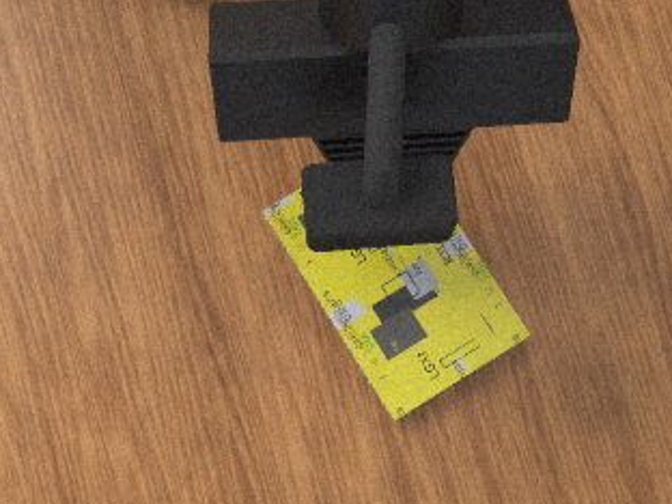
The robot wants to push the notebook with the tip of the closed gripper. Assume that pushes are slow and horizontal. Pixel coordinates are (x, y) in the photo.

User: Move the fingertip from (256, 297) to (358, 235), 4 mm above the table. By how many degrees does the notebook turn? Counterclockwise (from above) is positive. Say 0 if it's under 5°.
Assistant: -29
